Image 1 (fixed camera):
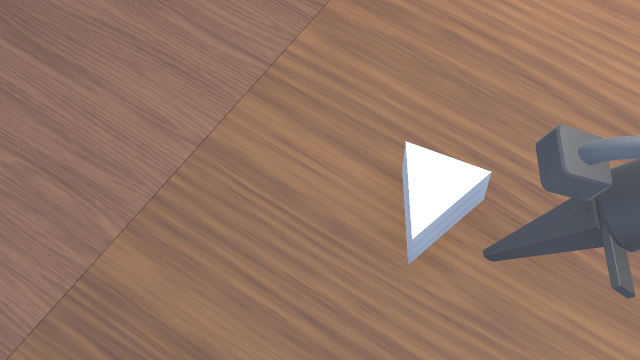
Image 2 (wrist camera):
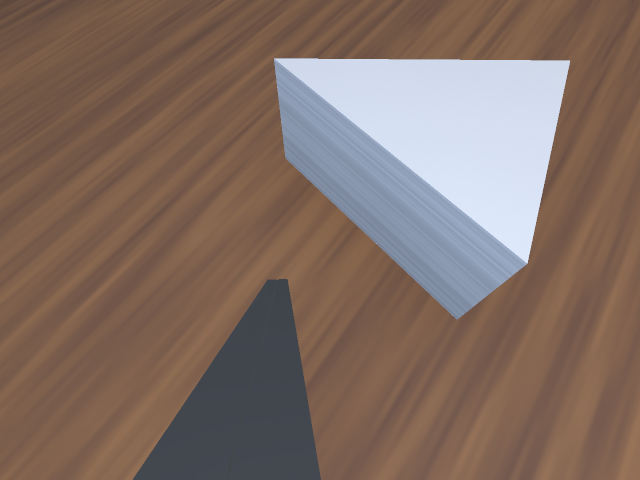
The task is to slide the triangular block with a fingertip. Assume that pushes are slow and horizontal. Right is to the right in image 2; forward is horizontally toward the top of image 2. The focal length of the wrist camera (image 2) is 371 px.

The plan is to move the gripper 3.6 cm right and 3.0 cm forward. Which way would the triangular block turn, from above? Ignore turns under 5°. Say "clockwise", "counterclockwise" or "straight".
straight
